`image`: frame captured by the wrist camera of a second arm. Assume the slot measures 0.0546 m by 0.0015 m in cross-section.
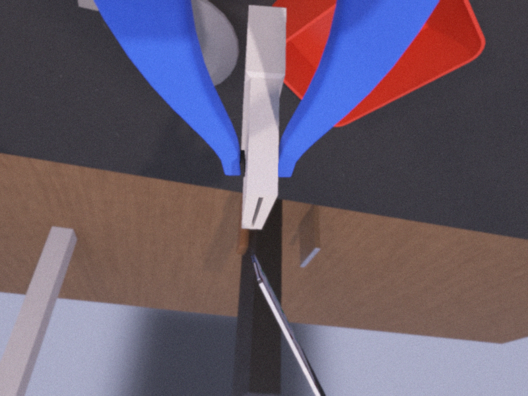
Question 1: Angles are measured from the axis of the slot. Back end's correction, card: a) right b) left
b

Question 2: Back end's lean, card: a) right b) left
a

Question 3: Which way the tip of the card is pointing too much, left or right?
It points too much to the left.

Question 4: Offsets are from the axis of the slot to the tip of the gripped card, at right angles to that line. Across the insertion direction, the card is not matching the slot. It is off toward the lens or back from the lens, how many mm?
Toward the lens, 4 mm.

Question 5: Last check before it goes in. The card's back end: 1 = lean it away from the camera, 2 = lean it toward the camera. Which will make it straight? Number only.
2

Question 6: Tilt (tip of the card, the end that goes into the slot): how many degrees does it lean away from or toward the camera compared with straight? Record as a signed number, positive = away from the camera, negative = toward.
-15°
